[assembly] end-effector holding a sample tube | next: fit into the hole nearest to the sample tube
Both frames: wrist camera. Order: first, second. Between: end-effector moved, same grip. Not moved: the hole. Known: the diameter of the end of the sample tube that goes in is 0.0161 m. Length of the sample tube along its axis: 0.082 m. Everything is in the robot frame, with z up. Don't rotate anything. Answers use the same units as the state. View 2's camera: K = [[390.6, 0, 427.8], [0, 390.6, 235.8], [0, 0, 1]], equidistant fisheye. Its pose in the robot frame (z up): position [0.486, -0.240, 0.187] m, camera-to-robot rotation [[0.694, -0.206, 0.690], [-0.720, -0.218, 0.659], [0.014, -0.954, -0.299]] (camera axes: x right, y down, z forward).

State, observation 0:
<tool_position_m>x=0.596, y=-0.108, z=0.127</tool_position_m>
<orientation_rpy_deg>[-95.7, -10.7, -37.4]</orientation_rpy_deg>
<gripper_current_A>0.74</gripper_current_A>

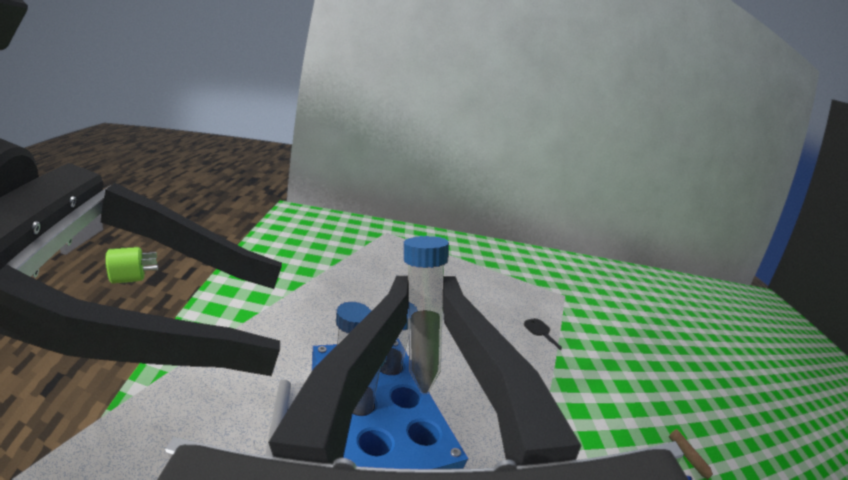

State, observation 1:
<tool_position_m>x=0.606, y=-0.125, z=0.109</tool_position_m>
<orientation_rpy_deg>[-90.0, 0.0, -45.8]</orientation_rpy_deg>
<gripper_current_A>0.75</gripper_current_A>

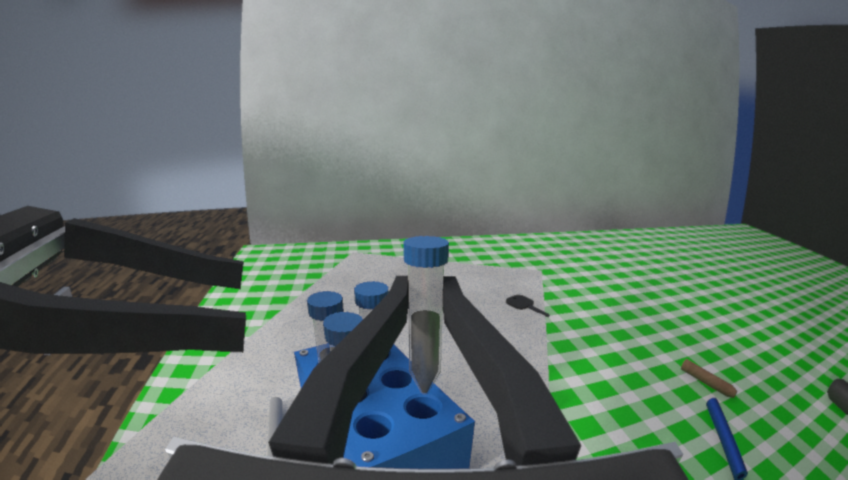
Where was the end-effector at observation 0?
x=0.596, y=-0.108, z=0.127
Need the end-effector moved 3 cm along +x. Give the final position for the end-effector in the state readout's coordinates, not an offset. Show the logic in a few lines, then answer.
Now at x=0.606, y=-0.125, z=0.109
Move by x=0.030, y=0.000, z=0.000
x: 0.606 + 0.030 = 0.636
y: -0.125 + 0.000 = -0.125
z: 0.109 + 0.000 = 0.109
Final answer: x=0.636, y=-0.125, z=0.109
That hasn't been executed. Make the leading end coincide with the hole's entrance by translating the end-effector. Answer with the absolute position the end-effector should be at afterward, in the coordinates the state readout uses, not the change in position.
x=0.602, y=-0.128, z=0.104
